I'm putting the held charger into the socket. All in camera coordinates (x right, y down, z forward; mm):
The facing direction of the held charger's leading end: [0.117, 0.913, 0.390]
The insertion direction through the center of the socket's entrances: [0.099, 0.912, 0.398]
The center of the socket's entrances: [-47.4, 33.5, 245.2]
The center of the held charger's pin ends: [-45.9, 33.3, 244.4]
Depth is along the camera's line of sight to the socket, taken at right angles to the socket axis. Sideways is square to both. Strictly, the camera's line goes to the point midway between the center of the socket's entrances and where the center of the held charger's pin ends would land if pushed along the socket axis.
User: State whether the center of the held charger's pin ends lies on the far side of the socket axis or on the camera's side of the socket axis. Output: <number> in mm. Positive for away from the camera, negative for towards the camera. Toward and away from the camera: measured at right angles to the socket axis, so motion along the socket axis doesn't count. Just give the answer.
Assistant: -1.1
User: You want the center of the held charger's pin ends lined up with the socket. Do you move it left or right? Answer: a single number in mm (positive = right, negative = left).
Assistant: -1.3
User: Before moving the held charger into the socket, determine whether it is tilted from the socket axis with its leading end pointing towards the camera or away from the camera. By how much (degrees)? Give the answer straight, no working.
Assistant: Towards, 1°
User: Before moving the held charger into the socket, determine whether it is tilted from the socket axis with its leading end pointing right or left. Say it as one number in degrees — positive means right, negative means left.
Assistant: 1
